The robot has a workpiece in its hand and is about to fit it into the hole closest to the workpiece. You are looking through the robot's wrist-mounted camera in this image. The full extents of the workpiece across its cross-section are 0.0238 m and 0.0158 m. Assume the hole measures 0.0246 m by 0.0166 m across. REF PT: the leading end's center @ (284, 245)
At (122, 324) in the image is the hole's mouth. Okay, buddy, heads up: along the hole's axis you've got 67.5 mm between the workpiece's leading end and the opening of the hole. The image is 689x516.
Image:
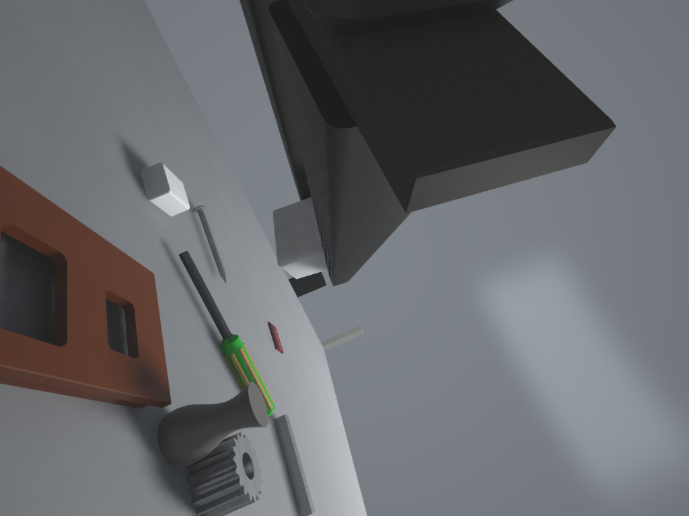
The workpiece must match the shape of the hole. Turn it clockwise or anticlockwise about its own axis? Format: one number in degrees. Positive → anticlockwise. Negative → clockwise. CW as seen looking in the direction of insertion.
-1
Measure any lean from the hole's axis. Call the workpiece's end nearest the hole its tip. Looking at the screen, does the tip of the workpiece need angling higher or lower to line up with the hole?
Lower
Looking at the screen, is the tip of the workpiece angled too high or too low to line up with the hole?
Too high
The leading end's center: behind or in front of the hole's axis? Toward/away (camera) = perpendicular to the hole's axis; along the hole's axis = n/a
In front
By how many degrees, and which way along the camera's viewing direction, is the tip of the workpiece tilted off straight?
15° away from the camera
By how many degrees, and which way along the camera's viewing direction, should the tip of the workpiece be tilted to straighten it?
15° toward the camera
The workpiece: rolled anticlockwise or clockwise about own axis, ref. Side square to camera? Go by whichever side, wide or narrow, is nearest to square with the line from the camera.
Clockwise
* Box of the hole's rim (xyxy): [105, 288, 139, 359]
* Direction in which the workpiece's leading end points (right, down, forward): [-0.93, 0.29, 0.22]
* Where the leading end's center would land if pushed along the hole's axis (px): (114, 315)
